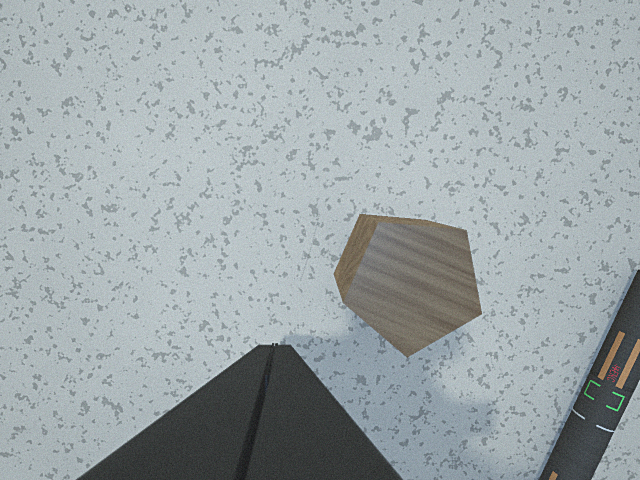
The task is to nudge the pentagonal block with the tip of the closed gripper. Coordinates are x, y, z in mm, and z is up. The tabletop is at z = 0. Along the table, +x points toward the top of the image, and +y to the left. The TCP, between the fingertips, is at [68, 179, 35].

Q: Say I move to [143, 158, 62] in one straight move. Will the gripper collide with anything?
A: No.

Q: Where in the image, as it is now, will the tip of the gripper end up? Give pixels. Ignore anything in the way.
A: [350, 116]
